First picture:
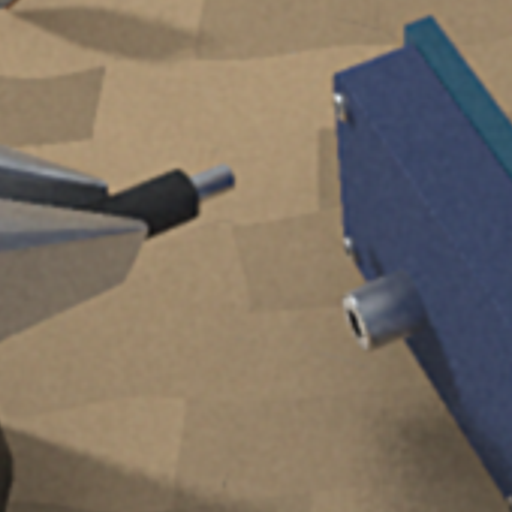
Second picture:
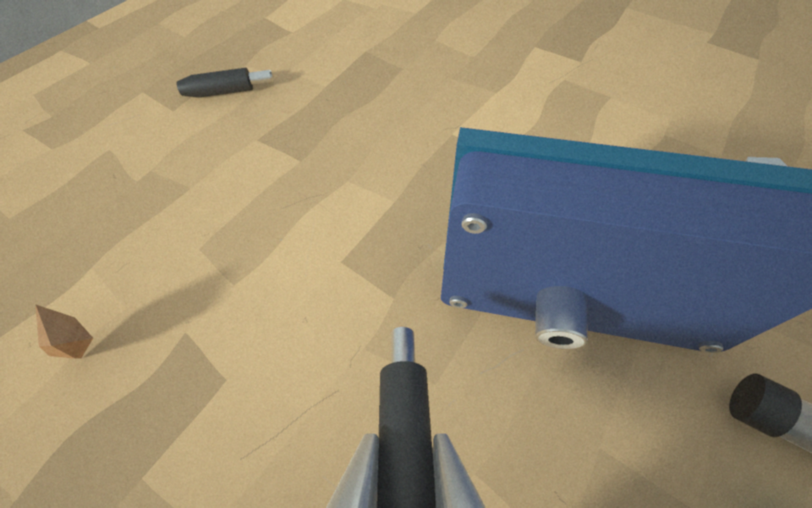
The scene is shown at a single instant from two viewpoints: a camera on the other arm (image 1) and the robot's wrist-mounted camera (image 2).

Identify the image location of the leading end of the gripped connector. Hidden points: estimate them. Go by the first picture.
(229, 176)
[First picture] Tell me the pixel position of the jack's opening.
(355, 323)
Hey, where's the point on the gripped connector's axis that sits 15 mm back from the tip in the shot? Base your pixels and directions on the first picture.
(167, 201)
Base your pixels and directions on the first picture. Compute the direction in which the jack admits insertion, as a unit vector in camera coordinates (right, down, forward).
[0.90, -0.41, 0.16]
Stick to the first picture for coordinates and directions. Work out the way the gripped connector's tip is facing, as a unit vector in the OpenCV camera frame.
[0.76, -0.45, 0.47]
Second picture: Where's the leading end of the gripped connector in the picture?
(402, 330)
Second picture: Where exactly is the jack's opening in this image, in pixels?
(560, 340)
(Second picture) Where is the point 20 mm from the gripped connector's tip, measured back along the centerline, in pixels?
(404, 415)
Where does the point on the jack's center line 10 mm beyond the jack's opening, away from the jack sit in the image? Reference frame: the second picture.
(560, 380)
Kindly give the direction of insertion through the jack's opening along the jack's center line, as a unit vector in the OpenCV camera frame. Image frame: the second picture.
[0.21, -0.83, 0.51]
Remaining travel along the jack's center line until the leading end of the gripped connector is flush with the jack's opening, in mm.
8 mm
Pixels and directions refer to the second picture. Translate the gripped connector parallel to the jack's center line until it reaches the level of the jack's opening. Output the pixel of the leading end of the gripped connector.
(409, 300)
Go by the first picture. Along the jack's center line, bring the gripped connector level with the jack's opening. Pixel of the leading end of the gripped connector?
(267, 161)
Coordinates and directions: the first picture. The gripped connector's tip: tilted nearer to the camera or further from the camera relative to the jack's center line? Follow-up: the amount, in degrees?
Further, 20°
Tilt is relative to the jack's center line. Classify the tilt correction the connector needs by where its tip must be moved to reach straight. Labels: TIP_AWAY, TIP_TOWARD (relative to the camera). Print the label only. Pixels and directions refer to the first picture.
TIP_TOWARD
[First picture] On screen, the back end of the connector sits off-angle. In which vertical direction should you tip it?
Up
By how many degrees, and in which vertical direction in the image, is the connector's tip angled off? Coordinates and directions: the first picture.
2° up
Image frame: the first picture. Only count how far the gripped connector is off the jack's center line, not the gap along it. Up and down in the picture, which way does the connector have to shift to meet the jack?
Down
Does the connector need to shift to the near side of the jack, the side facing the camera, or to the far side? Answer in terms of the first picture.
near
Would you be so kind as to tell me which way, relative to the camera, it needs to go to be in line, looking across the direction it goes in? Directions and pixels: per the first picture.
Toward the camera
